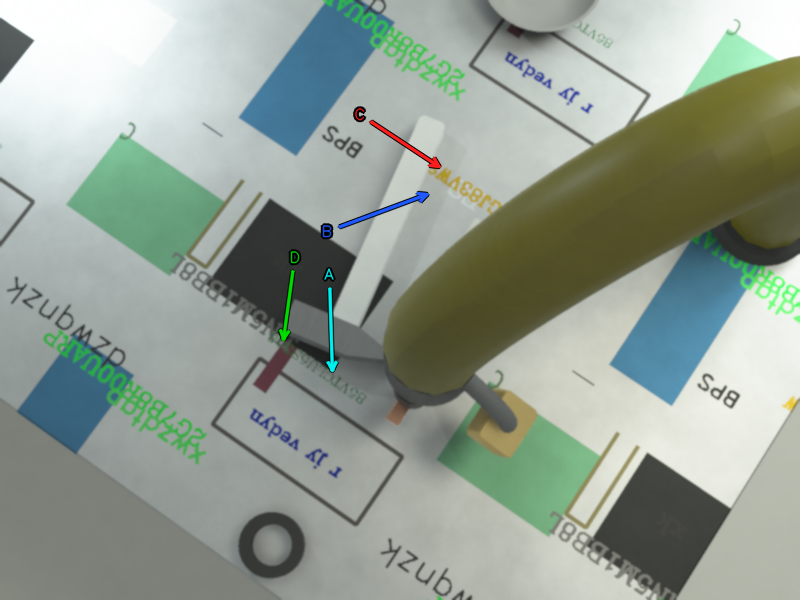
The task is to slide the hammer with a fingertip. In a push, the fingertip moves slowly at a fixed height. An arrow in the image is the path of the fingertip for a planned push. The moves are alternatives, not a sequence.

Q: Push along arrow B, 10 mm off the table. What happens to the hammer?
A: It slides, and turns clockwise by about 15° (seen from above).

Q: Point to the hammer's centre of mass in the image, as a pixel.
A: (340, 322)

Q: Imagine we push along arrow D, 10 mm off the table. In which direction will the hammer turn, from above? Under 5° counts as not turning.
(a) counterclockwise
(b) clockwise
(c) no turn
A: a

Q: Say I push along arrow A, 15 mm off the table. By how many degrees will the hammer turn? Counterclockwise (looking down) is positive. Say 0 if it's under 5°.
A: 33
